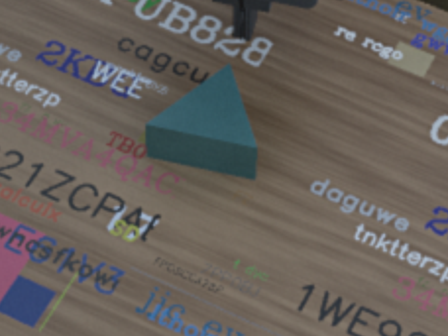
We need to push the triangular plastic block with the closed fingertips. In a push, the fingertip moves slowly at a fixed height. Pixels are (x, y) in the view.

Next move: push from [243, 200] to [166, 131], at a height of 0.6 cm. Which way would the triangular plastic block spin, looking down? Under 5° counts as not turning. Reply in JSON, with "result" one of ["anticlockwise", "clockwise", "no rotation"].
{"result": "clockwise"}
